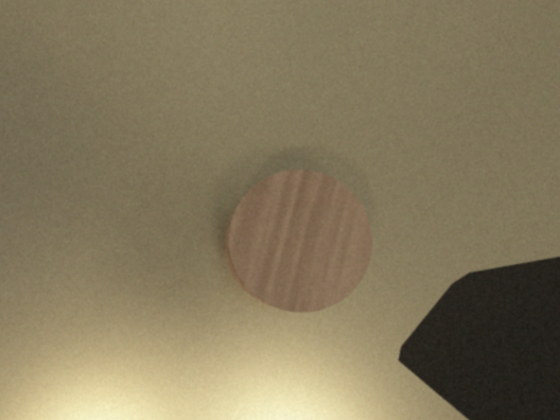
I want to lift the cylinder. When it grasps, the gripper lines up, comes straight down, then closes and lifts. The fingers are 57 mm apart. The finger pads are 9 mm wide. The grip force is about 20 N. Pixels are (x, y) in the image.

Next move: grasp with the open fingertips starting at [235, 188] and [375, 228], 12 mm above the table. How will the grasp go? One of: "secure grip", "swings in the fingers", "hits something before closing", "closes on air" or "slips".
secure grip
